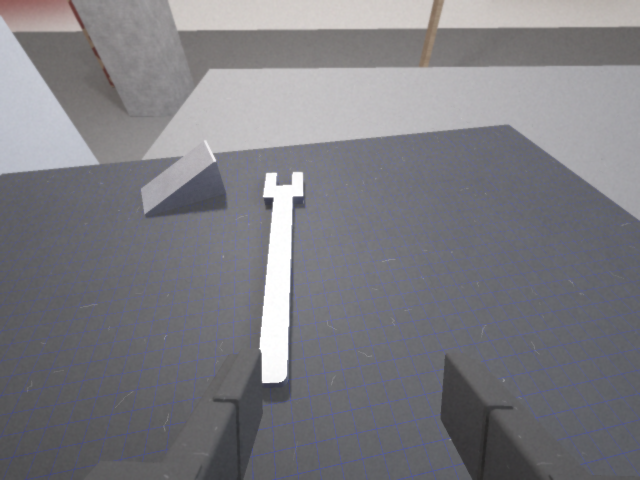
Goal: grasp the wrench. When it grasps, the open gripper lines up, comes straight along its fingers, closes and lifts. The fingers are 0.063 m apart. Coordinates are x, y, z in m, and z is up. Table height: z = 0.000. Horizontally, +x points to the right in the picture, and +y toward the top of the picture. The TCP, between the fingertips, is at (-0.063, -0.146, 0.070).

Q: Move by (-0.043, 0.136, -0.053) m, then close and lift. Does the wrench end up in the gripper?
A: Yes.

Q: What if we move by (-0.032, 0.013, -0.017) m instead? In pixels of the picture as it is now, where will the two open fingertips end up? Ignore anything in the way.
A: (199, 361) and (345, 364)

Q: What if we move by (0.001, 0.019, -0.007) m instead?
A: (272, 336) and (424, 339)

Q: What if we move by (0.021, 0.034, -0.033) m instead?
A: (322, 330) and (444, 333)

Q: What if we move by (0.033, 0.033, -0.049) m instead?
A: (343, 343) and (457, 346)

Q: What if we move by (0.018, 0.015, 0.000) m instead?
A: (314, 340) and (477, 344)

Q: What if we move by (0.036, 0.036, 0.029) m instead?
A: (362, 250) and (537, 253)

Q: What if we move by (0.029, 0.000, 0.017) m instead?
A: (348, 365) and (556, 369)
